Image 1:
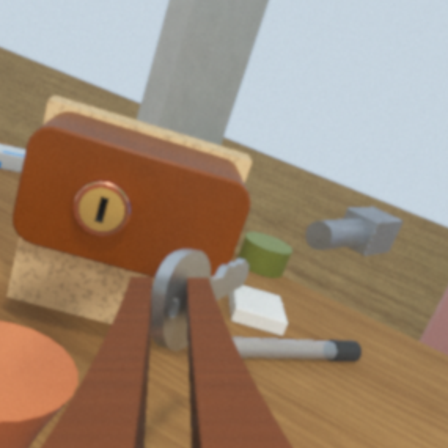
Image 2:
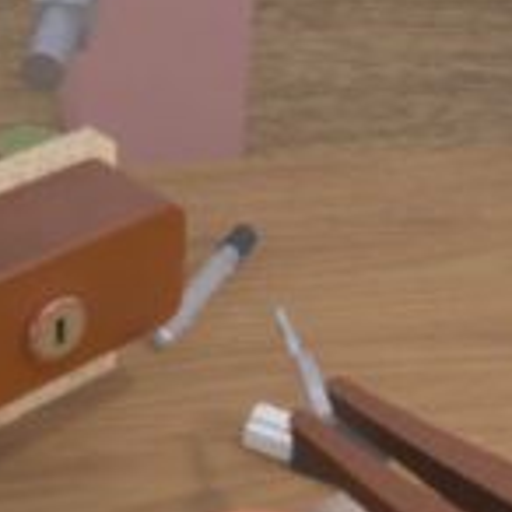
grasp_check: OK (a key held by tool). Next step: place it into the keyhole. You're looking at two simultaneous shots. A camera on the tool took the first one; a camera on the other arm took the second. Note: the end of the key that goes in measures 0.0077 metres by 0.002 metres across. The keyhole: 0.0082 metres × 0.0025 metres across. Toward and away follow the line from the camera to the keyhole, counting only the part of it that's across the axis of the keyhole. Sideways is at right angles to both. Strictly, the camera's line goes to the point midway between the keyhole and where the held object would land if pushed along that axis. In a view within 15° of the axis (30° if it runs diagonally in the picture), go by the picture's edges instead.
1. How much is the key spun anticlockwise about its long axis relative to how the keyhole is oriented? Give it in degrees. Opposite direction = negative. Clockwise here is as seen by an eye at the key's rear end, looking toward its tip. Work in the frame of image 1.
16

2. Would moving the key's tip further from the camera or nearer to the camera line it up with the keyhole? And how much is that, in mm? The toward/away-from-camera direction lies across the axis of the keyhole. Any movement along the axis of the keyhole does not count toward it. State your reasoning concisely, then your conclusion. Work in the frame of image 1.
Image 1: tip at [244, 268], keyhole at [101, 210]
Image 2: tip at [277, 310], keyhole at [60, 331]
Let g be the gap along the axis, d the offset away from image 1's camera, and s the offset to the right in image 1
s ≈ 40.4 mm
In image 1 it looks 0.8 mm out along the axis: 0.32 g + 0.89 d - 0.33 s = 0.8
In image 2 it looks 37.4 mm out along the axis: 0.76 g + 0.6 d + 0.24 s = 37.4
Solving: g = 33.4 mm, d = 3.9 mm
Final answer: 3.9 mm nearer

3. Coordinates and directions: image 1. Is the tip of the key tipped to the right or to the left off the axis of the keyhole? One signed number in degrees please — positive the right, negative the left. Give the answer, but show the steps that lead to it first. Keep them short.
Tip at [244, 268]
30 mm back along its center line: [190, 295]
If it were straight, that would be at [261, 324]
The difference has a component of 70.5 px to the left
At about 4.7 px/mm, that's 70.5 / 4.7 = 15.0 mm
Its rear end leans asin(15.0 / 30) = 30° that way, so its tip points to the right
Final answer: 30

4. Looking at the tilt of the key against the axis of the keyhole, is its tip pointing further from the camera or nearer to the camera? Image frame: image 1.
further

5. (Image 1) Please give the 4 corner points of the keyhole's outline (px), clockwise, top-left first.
[101, 196], [109, 198], [102, 223], [94, 221]

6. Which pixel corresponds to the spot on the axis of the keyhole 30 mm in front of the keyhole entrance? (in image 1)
[88, 244]

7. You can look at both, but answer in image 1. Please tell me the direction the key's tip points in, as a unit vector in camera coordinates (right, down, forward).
[0.48, -0.19, 0.85]

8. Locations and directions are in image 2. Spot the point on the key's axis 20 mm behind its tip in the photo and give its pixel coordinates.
[299, 362]

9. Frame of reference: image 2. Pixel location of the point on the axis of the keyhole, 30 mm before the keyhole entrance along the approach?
[140, 394]

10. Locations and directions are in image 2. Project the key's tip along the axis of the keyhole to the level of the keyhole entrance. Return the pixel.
[186, 251]

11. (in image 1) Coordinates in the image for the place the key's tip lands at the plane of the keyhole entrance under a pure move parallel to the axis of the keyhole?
[233, 227]

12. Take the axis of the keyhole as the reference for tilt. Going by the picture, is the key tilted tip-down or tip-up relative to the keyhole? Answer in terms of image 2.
tip-up

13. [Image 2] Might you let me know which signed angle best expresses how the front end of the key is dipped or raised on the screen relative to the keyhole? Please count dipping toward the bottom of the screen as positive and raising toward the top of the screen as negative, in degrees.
-23°
